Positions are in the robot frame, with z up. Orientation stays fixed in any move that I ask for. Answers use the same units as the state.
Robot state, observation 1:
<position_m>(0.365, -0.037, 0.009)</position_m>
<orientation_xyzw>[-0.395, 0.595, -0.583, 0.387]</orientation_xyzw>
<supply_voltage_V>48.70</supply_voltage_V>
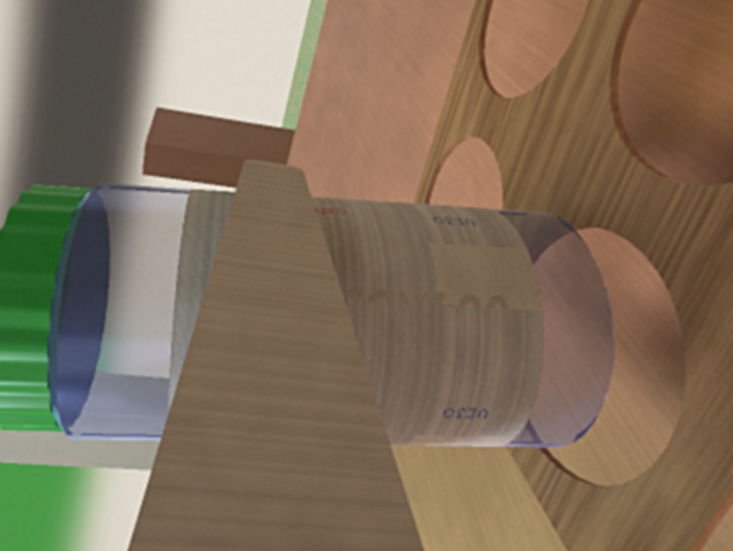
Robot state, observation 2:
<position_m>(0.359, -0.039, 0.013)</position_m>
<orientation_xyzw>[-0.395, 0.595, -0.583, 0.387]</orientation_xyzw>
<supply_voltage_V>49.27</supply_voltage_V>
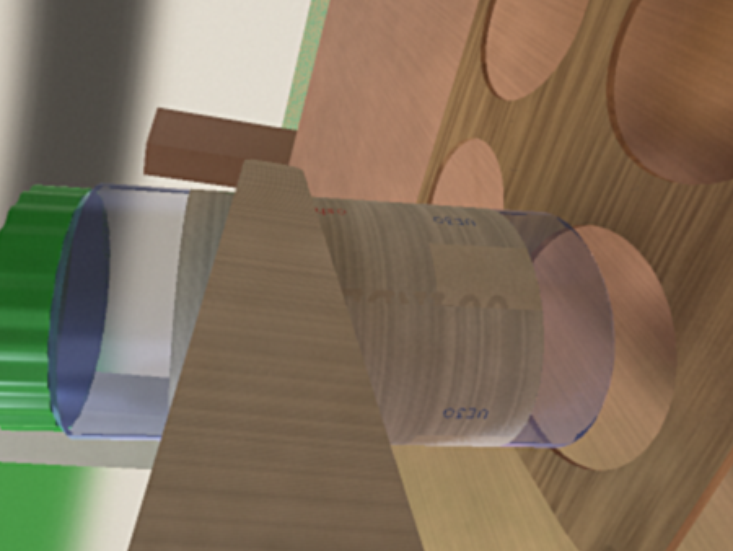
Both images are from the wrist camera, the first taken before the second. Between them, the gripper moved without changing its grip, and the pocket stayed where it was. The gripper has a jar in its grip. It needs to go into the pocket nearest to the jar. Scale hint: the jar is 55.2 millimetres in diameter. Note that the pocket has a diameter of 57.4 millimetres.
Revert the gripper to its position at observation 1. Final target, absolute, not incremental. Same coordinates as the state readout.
(0.365, -0.037, 0.009)
